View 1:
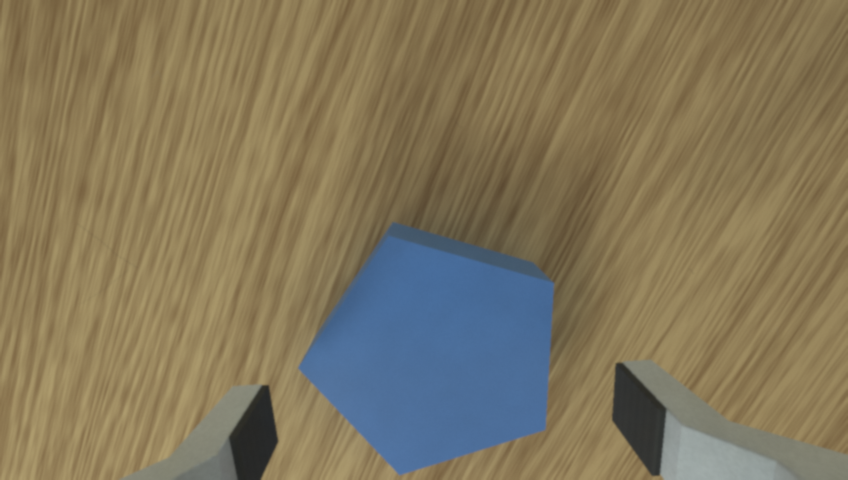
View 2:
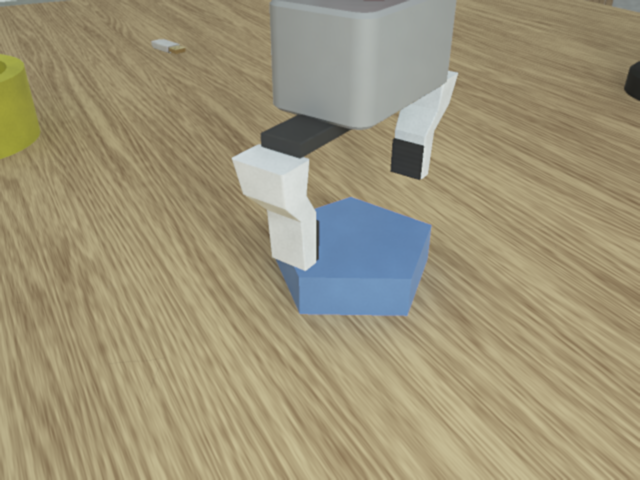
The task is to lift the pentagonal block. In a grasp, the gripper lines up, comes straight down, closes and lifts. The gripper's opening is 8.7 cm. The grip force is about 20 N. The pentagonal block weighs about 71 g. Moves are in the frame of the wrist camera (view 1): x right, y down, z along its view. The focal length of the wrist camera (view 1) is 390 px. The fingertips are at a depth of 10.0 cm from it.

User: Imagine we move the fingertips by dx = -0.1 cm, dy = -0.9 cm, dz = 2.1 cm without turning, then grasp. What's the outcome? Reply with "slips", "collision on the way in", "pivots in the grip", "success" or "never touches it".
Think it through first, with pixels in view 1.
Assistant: Open fingertips: (297, 352) and (576, 335)
Their height above the table: 1.2 cm
Way in: clear.
The fingers overlap it by 0.8 cm from their tips.
Width at the pads: 7.3 cm
Once gripped, the pads press on it head-on.
Weight: about 71 g
Center of mass: (435, 346), 0.4 cm horizontally from the middle of where it's gripped
The pads can hold that.
Answer: success

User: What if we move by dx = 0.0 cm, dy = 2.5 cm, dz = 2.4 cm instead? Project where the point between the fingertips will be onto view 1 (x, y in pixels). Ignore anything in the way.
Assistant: (440, 447)

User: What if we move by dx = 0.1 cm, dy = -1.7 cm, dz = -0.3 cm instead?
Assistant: (449, 338)
